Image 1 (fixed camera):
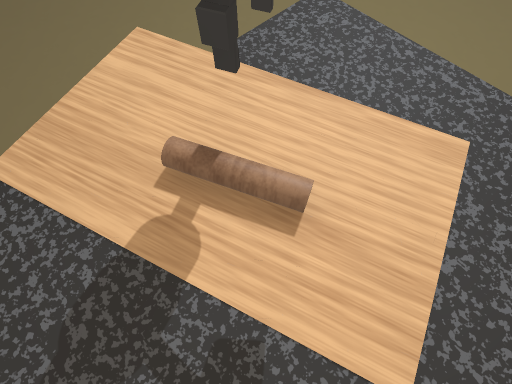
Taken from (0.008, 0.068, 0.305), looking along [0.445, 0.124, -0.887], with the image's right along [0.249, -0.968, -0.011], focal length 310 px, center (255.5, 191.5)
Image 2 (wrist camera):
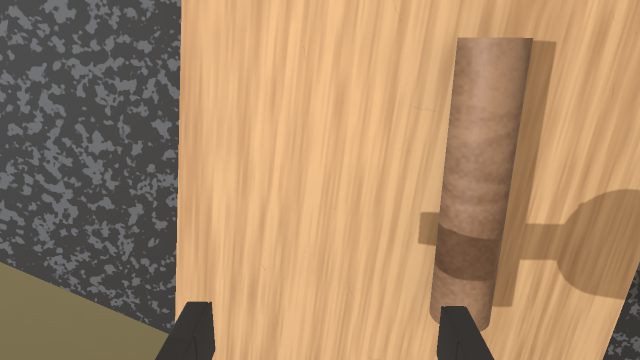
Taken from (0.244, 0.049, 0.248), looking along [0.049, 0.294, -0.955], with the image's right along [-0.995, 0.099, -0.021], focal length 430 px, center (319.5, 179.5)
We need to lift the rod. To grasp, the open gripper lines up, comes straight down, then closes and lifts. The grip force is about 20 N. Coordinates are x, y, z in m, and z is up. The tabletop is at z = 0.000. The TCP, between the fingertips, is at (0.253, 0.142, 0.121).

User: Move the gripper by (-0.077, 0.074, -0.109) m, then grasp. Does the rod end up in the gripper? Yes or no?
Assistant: Yes
